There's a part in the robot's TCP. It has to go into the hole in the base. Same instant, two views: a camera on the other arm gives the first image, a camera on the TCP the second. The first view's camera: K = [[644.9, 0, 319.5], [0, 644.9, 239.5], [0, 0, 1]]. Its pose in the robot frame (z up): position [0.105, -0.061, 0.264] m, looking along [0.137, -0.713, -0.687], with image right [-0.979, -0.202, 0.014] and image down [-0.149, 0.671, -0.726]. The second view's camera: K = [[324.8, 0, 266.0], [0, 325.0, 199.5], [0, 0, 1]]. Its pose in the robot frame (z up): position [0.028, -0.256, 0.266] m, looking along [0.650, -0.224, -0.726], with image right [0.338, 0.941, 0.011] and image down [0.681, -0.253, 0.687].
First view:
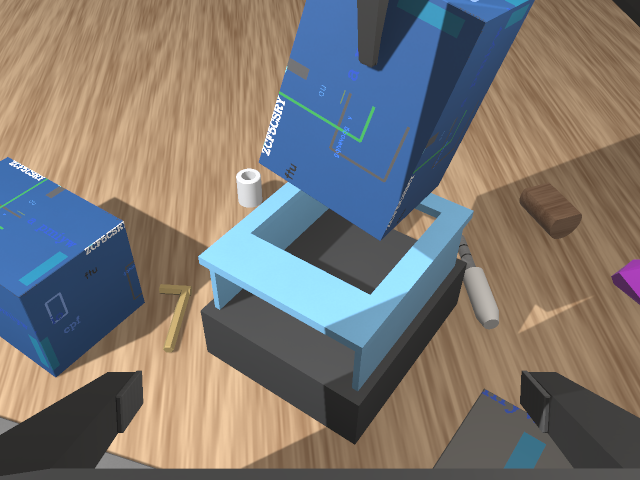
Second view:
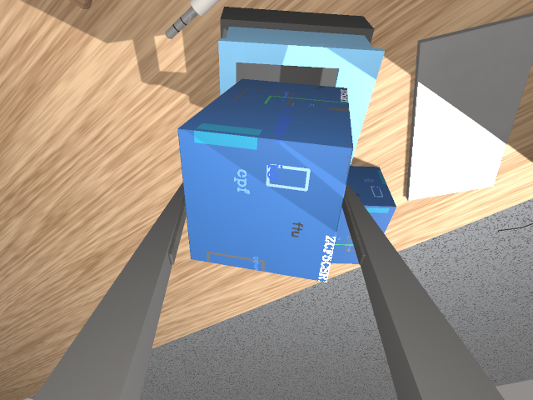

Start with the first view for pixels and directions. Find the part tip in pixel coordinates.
[353, 175]
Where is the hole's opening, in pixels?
[347, 222]
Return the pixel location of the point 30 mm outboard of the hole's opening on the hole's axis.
[351, 170]
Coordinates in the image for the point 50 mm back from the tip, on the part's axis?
[396, 69]
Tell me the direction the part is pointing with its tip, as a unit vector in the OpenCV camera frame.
[-0.30, 0.73, 0.61]
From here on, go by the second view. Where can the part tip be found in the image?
[289, 133]
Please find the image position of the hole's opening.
[283, 112]
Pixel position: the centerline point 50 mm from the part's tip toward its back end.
[275, 169]
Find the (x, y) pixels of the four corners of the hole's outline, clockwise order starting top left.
[235, 62], [339, 68], [321, 153], [235, 149]
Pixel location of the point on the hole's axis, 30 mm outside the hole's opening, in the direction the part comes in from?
[285, 137]
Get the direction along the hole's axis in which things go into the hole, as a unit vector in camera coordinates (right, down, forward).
[-0.01, -0.69, 0.73]
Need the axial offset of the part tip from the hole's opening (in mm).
29.7 mm
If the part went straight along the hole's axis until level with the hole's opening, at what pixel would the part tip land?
[286, 109]
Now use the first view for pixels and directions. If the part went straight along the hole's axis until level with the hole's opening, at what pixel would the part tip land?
[349, 227]
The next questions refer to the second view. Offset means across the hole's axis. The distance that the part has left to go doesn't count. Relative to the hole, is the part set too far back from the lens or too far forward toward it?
Too far forward toward the lens, 1.9 mm.
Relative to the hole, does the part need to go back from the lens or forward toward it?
Back from the lens, 1.9 mm.
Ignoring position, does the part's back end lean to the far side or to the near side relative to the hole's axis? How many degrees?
Near side, 14°
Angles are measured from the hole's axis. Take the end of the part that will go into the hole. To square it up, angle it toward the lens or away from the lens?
Toward the lens
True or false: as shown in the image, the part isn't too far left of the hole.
True
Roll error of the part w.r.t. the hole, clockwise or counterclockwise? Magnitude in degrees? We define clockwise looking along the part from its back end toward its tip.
Counterclockwise, 2°
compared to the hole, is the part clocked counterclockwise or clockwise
counterclockwise
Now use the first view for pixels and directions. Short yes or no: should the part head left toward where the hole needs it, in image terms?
Yes
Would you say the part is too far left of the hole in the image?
No
